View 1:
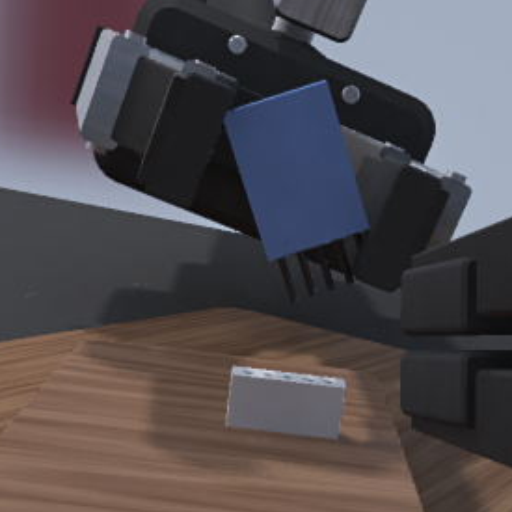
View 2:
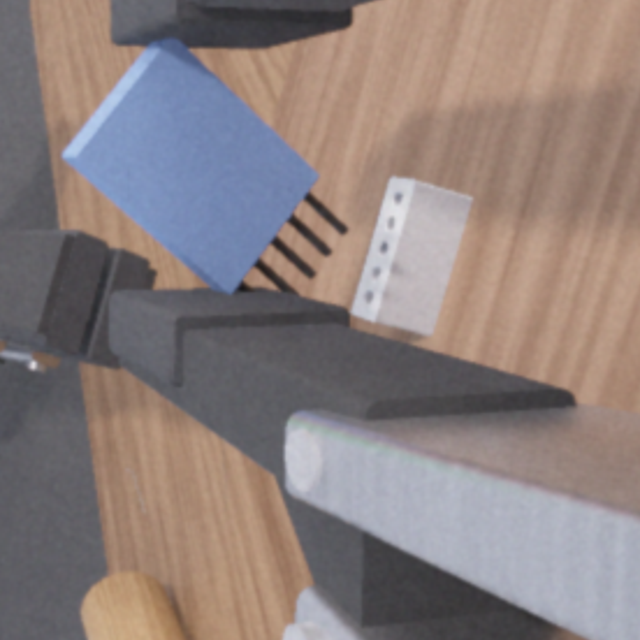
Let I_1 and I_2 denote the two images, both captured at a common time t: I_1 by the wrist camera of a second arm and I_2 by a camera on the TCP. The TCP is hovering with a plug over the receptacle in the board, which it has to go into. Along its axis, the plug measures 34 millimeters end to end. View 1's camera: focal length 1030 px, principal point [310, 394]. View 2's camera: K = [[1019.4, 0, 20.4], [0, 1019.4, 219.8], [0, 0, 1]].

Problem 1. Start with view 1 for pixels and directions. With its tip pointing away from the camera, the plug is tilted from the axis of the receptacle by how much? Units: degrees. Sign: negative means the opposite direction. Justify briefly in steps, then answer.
If it were straight, the plug would be seen about 80° from end-on
It's seen about 80° from end-on
Its rear end leans 80 - 80 = 0°
Answer: 0

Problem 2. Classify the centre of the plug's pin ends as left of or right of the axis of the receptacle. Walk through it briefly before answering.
Tip at [331, 289], receptacle at [288, 376]
Gap along the axis ≈ 14.6 mm
Pushed straight in, it lands at [320, 368]
Its miss has a component of 30.4 px right
Scale that way ≈ 5.64 px/mm
Offset = 30.4 / 5.64 = 5.4 mm
Answer: Right

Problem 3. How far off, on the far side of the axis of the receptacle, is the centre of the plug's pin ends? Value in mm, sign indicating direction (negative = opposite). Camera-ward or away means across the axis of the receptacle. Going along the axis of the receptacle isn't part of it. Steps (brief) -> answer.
View 1: tip at [331, 289], receptacle at [288, 376]
View 2: tip at [312, 275], receptacle at [382, 248]
Let g be the gap along the axis, d the offset away from view 1's camera, and s the offset to the right in view 1
s ≈ 5.4 mm
In view 1 it looks 16.5 mm out along the axis: 0.97 g + 0.25 d = 16.5
In view 2 it looks 7.0 mm out along the axis: 0.83 g - 0.56 d + 0.01 s = 7.0
Solving: g = 14.6 mm, d = 9.3 mm
Answer: 9.3

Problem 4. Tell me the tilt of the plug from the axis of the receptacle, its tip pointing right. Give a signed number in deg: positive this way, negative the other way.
25
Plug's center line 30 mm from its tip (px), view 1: [281, 122]
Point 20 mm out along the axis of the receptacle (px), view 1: [303, 262]
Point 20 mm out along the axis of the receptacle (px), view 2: [254, 212]
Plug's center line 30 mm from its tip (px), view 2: [142, 119]
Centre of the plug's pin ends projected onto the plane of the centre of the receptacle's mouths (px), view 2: [410, 301]

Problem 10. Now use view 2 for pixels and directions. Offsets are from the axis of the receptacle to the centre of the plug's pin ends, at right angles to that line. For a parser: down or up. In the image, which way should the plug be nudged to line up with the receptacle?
up
